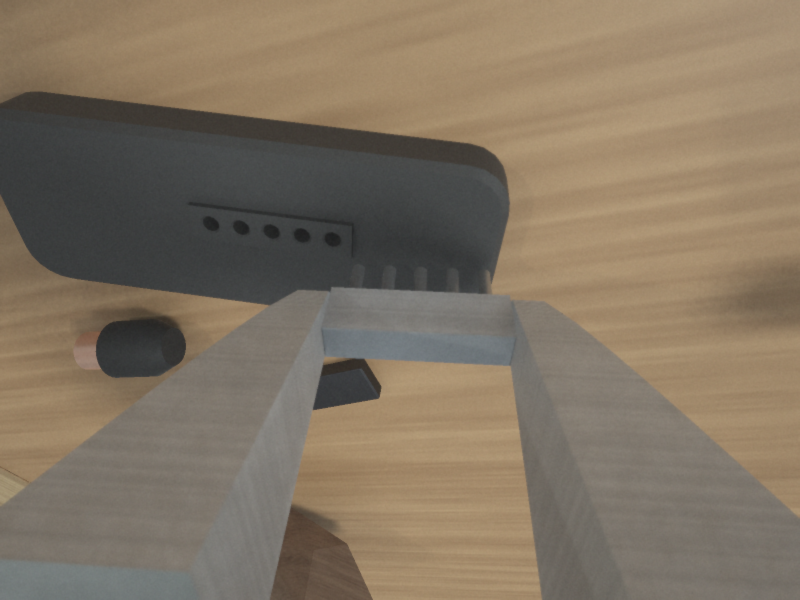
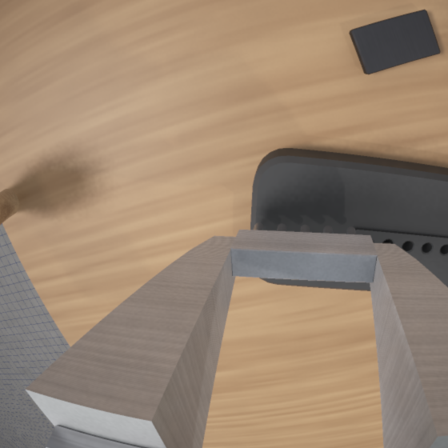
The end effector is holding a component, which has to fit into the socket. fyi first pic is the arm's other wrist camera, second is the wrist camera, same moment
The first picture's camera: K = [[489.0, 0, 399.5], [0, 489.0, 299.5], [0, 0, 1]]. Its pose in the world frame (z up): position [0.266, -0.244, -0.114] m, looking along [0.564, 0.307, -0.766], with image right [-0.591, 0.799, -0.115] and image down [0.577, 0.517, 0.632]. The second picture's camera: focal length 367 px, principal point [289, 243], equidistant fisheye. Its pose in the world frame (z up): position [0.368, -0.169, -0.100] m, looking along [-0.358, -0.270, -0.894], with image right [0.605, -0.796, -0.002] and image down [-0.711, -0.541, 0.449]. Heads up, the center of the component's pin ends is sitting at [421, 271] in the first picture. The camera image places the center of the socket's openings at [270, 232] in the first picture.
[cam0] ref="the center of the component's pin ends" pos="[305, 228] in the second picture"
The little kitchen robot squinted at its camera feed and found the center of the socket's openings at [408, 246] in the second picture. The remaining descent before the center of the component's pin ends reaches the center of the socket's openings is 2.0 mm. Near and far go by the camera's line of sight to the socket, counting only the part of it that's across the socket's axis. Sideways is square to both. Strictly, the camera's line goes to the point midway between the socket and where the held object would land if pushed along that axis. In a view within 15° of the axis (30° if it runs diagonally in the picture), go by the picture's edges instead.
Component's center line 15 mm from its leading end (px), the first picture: [419, 310]
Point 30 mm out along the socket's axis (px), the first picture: [225, 308]
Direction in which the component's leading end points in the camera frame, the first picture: [0.06, -0.65, 0.76]
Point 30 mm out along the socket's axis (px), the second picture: [434, 291]
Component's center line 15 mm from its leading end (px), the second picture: [304, 247]
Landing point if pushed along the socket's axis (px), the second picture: [304, 226]
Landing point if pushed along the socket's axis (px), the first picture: [421, 267]

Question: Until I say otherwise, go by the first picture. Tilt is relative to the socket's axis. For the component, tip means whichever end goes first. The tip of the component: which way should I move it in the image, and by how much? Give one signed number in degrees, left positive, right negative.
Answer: -3.3°

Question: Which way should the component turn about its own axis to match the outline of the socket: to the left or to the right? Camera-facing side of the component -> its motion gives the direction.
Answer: Right

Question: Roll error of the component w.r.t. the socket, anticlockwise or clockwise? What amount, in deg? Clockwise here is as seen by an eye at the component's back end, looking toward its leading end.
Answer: 3.9 degrees anticlockwise

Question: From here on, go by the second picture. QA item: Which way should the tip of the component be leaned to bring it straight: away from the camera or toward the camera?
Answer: The tip should be leaned 2.3° toward the camera.
